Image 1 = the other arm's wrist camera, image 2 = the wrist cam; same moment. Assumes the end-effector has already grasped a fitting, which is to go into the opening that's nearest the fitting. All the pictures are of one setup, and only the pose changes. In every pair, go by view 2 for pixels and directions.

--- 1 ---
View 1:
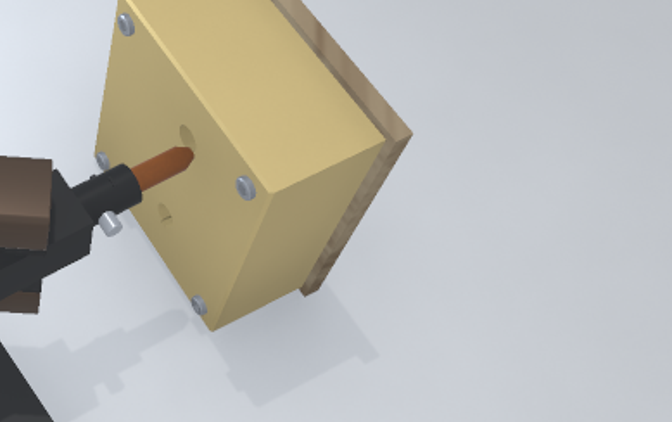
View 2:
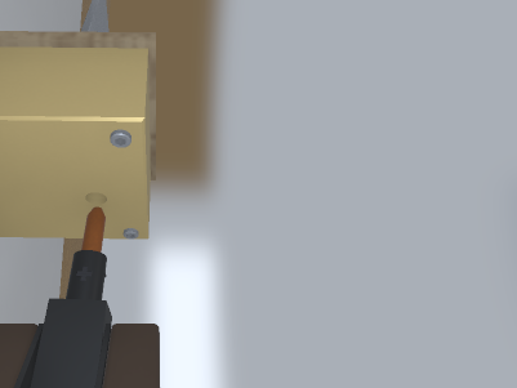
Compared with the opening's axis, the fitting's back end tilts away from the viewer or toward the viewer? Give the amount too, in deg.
Away, 2°
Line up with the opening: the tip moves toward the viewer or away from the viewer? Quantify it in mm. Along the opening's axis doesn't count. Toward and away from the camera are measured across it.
Toward, 3.2 mm
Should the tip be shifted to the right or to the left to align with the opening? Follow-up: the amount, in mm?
Left, 0.8 mm
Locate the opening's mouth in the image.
(96, 198)
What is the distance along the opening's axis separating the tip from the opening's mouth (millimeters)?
1.4 mm

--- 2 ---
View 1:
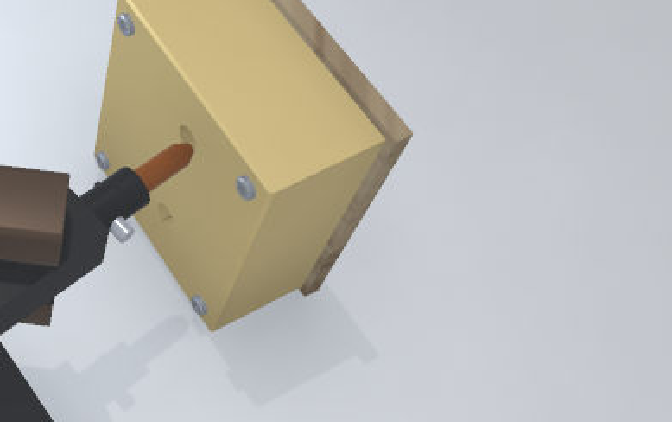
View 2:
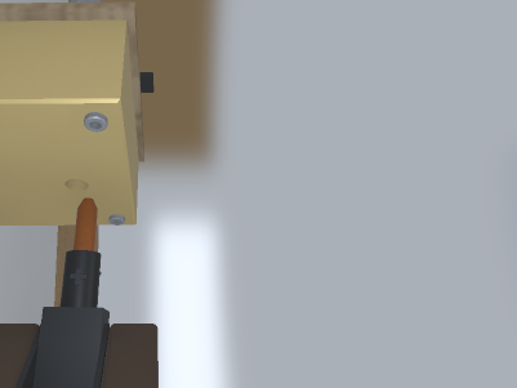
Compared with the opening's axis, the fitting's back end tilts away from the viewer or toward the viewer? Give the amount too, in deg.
Away, 10°
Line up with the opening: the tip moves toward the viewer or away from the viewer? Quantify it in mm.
Toward, 2.8 mm
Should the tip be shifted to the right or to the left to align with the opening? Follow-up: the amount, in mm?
Left, 3.5 mm
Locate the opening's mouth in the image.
(76, 185)
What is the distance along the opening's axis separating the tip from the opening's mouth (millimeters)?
2.3 mm

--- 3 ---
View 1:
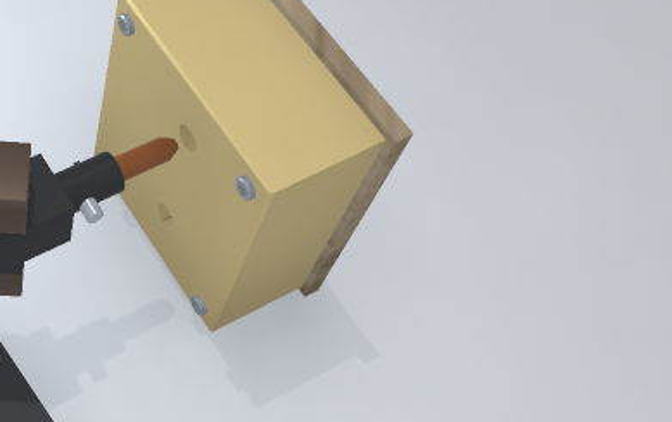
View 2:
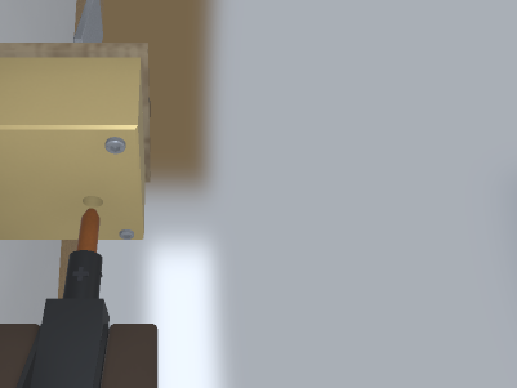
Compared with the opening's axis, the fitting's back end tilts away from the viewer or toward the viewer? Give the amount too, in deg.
0°
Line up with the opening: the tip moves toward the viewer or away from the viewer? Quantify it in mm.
0.0 mm
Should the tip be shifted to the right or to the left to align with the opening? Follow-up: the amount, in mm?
0.0 mm
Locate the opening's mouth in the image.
(92, 201)
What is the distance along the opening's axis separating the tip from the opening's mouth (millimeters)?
3.1 mm
